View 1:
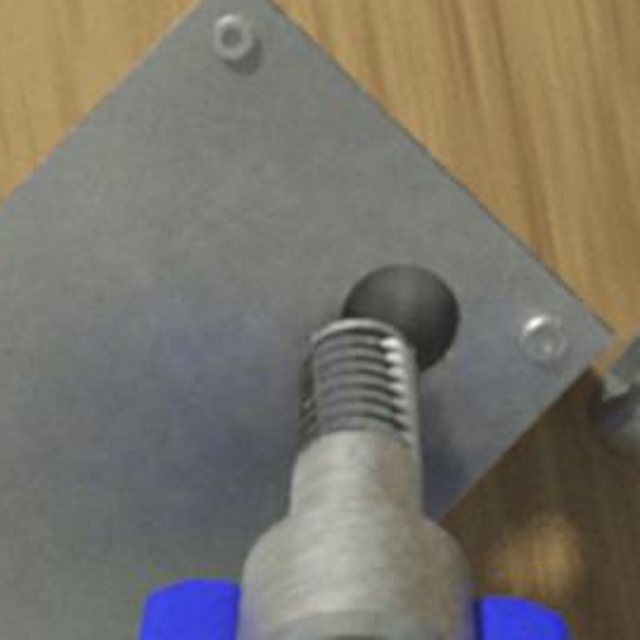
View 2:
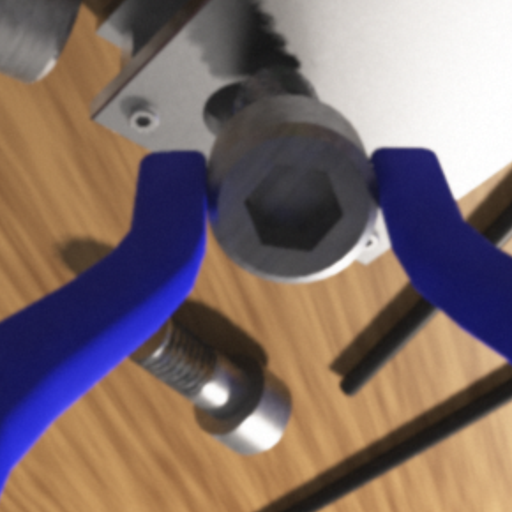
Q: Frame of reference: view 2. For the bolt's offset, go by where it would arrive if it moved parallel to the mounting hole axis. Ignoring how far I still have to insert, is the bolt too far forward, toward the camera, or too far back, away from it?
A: It's too far forward.
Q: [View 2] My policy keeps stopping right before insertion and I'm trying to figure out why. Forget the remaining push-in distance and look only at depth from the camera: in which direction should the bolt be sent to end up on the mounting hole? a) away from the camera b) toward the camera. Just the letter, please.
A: a
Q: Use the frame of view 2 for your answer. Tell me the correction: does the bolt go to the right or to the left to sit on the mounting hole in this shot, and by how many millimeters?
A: To the left, 4.3 millimeters
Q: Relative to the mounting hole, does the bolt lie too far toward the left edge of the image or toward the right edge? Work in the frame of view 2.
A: It lies too far toward the right edge.
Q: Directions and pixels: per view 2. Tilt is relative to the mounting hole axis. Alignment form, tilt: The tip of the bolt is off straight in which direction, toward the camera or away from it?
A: The tip is off straight by 27° away from the camera.
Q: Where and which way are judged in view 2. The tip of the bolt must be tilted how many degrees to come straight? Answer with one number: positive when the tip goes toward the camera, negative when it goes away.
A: +27°
